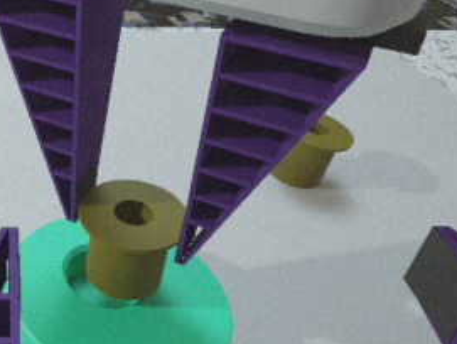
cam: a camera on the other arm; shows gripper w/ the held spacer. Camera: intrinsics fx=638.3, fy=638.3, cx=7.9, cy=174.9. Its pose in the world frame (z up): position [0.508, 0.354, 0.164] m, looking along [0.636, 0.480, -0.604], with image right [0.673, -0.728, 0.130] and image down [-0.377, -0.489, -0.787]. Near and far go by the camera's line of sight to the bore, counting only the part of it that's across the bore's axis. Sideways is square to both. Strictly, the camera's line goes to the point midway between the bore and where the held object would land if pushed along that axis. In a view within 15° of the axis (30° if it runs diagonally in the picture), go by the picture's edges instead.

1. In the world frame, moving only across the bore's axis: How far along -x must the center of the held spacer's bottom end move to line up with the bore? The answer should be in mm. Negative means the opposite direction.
3.5
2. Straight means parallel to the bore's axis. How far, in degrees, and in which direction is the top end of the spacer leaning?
7° to the left
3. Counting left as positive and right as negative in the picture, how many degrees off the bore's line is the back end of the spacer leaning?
7°
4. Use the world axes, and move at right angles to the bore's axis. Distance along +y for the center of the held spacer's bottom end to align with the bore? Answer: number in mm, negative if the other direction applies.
5.2
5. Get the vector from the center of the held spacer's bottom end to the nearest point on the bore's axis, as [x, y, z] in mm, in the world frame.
[-3.5, 5.2, 0.0]
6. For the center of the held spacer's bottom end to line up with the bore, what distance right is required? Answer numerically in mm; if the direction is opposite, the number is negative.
-6.2
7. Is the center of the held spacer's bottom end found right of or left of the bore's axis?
right
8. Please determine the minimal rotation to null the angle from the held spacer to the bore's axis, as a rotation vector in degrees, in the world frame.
[6, 4, 0]
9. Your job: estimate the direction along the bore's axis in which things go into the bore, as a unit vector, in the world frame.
[0.00, 0.00, -1.00]
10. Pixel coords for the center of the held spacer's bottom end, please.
[123, 272]
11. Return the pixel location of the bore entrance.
[106, 274]
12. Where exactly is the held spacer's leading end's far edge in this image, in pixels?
[131, 247]
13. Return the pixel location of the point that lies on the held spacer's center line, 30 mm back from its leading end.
[133, 213]
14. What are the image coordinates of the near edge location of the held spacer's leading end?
[115, 298]
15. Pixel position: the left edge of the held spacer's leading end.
[86, 262]
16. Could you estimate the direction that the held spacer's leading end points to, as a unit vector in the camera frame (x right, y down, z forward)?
[-0.01, 0.80, 0.60]
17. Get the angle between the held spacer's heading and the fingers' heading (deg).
0°
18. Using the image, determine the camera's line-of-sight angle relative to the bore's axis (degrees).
46°
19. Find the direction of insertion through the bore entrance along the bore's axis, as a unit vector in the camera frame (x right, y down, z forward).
[-0.13, 0.79, 0.60]
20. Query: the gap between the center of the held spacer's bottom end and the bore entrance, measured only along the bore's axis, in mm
3.0 mm
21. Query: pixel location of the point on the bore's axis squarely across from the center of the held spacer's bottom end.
[107, 268]
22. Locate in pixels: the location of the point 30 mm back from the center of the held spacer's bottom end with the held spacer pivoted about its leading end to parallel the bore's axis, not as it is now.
[143, 215]
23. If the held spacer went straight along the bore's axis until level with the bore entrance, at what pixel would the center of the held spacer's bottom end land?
[121, 277]
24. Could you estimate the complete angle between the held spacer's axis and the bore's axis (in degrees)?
7°
